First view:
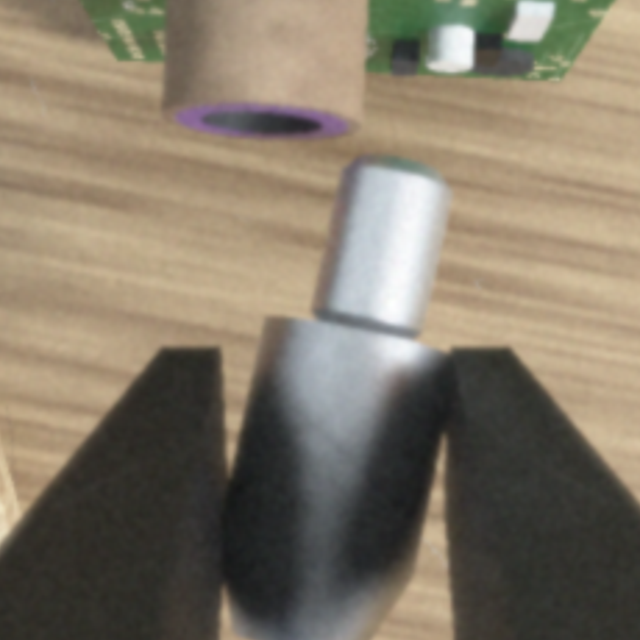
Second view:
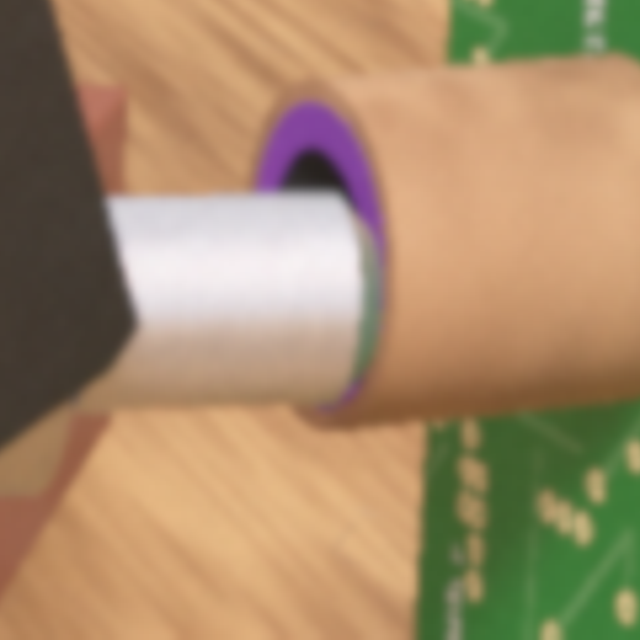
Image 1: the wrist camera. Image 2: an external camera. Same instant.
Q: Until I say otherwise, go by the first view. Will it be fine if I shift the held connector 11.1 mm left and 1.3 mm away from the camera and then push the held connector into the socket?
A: Not yet. Tilt the held connector's back end 9.8° right, pivoting on its tip. Then make that move, and guide it straight in.
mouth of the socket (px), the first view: [262, 122]
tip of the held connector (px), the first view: [400, 165]
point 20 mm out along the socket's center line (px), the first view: [251, 373]
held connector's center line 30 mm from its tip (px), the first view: [319, 537]
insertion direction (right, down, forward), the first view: [0.04, -1.00, 0.00]
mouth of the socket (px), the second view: [318, 255]
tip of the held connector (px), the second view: [361, 297]
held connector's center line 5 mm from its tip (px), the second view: [246, 301]
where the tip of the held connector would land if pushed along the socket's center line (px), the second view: [427, 291]
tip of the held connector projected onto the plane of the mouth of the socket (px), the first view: [402, 126]
